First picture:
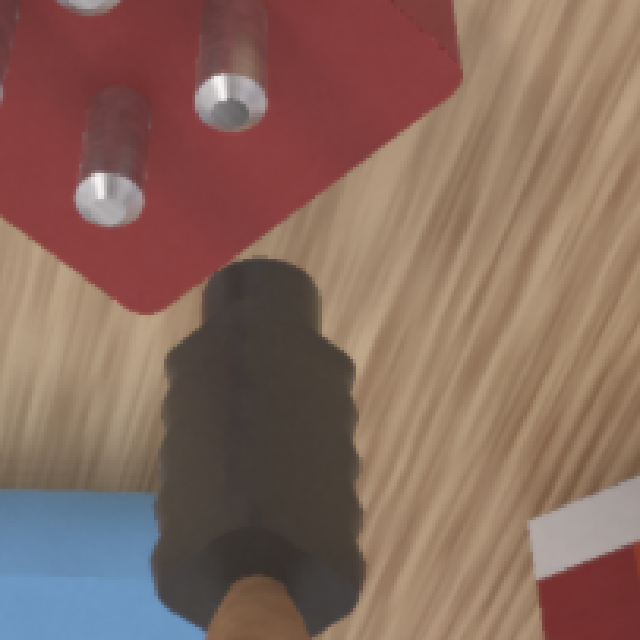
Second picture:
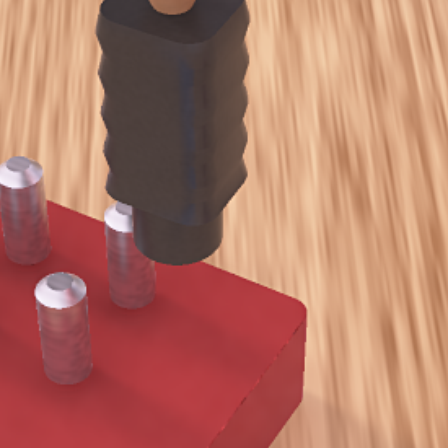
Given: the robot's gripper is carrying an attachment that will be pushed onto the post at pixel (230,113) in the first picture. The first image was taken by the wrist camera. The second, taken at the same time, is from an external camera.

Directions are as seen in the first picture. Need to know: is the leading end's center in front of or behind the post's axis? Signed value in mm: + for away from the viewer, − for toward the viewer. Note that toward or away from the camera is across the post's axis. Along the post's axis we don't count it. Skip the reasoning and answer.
14.9

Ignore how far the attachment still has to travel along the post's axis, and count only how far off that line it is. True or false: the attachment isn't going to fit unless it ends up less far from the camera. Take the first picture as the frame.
True

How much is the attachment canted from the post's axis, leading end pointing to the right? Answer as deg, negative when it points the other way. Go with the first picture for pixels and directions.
0

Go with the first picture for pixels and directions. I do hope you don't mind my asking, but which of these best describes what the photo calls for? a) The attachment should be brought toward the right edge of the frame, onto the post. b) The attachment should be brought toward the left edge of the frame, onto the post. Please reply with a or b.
b

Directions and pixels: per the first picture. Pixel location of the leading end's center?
(261, 301)

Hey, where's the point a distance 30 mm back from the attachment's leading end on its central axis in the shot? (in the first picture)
(258, 565)

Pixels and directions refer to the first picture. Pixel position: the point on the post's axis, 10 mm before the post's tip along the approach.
(227, 184)

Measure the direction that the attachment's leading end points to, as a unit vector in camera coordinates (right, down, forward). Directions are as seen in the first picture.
[0.00, -0.62, 0.79]

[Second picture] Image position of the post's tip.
(127, 206)

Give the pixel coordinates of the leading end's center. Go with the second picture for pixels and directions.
(178, 235)

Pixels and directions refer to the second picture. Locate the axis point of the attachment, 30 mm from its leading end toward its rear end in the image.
(173, 24)

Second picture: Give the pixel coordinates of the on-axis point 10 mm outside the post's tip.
(124, 145)

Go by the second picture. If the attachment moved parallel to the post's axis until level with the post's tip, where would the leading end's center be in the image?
(179, 281)

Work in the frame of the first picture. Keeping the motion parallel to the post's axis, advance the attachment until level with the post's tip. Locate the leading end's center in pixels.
(262, 246)
